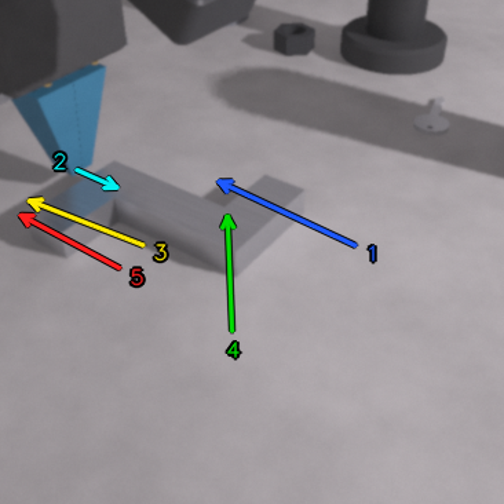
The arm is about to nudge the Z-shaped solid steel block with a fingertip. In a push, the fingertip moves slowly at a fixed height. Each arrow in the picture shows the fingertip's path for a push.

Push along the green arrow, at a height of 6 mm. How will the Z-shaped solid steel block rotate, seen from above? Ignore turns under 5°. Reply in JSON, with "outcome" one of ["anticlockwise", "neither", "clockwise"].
{"outcome": "anticlockwise"}

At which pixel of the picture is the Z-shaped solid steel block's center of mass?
[170, 214]

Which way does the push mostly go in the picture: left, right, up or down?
up

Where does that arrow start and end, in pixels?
From [232, 330] to [227, 216]
